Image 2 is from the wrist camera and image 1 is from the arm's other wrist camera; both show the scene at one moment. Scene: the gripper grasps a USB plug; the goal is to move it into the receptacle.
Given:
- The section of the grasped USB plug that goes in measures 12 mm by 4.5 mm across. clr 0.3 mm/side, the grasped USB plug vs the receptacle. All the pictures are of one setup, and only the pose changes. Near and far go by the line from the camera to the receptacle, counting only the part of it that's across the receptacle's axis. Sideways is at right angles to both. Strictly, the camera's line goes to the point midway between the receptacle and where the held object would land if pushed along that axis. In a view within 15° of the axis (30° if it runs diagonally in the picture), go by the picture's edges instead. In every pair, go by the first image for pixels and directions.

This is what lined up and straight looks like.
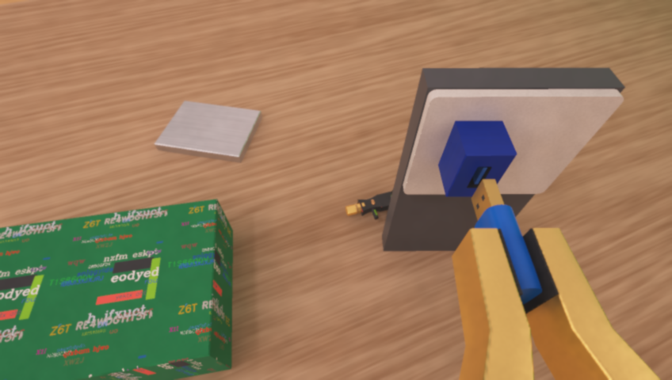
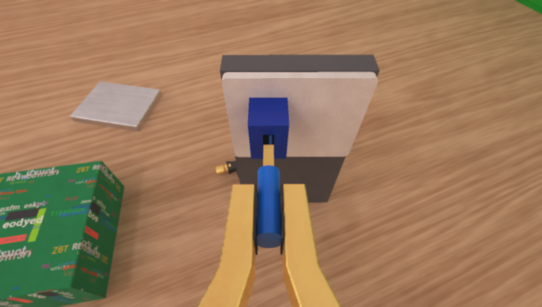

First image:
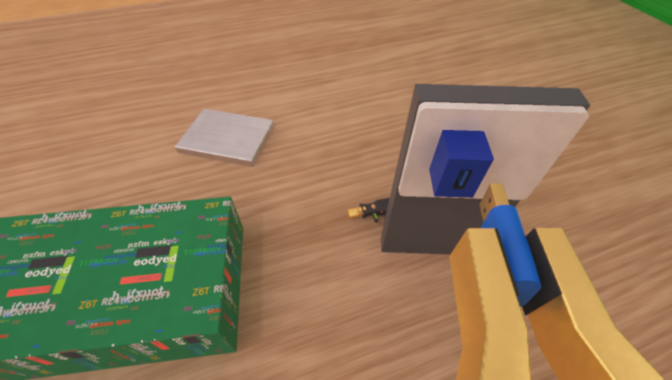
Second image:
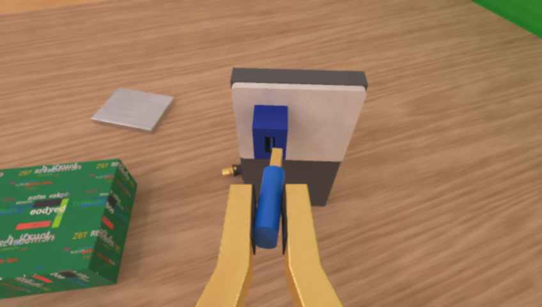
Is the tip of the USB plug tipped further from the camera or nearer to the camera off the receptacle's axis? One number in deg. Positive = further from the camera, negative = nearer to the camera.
6.8
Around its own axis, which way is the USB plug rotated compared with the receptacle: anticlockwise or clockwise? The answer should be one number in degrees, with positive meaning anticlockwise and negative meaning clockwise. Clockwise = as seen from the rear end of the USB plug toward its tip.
0.2
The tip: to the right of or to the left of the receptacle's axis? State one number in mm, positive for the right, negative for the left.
8.4
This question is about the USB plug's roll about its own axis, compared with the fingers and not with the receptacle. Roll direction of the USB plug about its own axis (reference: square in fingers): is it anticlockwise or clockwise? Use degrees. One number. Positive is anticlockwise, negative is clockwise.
-0.5
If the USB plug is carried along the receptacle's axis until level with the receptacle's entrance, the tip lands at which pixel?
(480, 162)

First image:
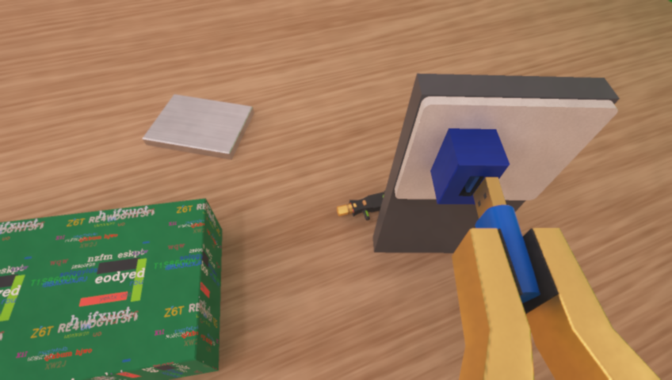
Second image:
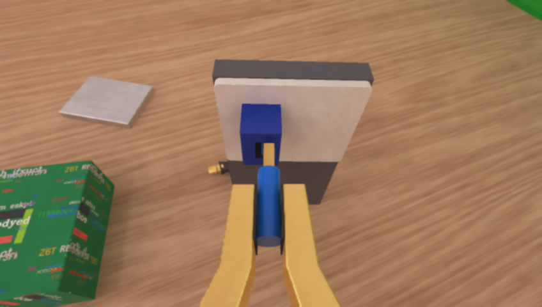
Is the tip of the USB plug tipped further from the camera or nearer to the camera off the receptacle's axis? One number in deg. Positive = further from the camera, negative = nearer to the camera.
-2.9
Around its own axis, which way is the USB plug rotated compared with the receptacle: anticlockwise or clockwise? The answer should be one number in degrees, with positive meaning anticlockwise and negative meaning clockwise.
1.6
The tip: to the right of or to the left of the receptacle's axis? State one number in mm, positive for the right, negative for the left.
4.5
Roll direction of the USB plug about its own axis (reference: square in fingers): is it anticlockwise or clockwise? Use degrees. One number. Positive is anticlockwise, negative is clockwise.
0.0
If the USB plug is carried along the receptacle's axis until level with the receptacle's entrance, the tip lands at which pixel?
(483, 182)

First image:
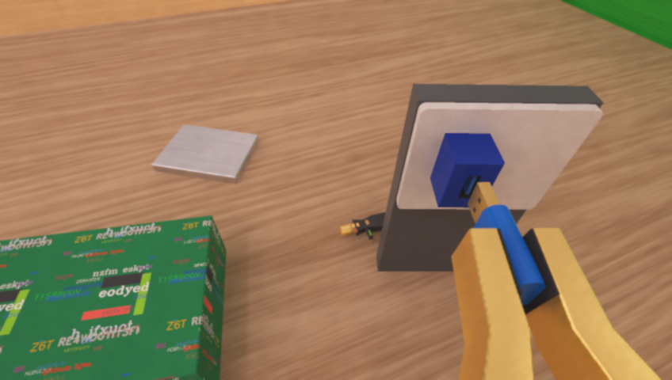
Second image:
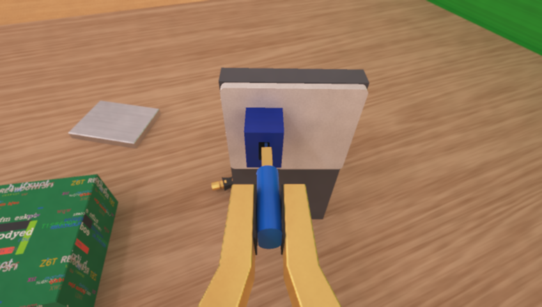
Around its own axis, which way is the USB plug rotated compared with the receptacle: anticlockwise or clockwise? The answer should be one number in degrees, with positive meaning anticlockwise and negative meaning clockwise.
1.0
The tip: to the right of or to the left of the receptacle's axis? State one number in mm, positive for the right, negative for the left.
2.1
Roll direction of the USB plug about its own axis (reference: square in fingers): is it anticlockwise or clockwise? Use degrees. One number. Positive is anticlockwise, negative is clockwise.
0.0
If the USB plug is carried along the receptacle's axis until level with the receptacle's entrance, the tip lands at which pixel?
(474, 183)

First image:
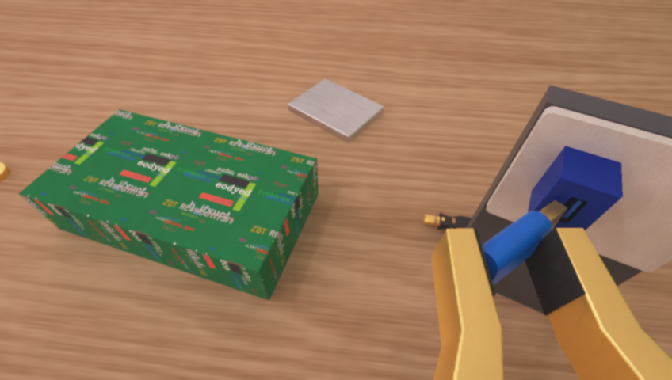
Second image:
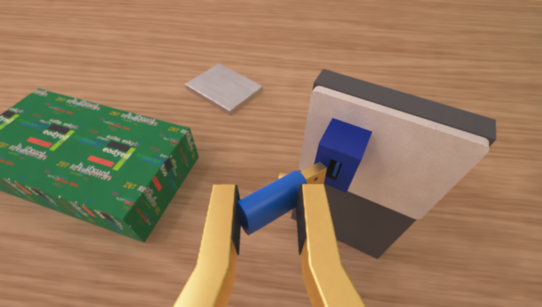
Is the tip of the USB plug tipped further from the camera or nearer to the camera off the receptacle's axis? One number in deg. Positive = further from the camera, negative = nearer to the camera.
15.2
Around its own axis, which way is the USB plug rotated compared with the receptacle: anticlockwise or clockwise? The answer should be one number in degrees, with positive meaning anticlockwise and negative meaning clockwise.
6.0
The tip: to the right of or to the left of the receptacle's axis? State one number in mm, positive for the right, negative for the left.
-4.3
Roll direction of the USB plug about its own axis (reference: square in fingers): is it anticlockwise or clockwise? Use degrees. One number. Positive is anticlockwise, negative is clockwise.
0.7
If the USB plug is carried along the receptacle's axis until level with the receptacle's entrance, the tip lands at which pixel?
(554, 209)
